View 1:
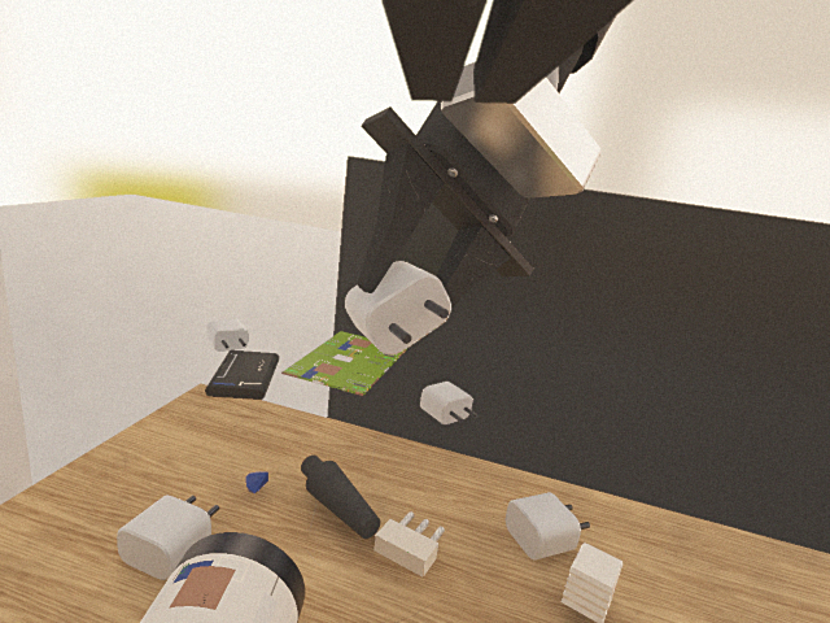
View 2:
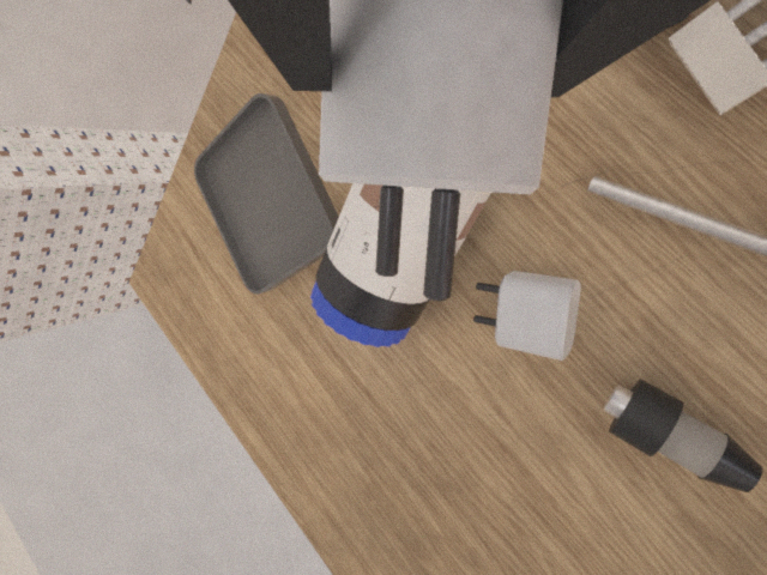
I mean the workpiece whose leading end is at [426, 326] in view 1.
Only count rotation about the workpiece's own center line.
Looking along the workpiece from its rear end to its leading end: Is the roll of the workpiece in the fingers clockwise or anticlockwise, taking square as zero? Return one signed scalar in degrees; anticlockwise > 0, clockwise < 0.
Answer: 19
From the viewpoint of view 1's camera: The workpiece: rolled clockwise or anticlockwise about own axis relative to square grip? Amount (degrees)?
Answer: 19 deg clockwise
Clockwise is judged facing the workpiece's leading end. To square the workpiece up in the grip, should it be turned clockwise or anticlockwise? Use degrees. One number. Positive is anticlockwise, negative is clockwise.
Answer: 19
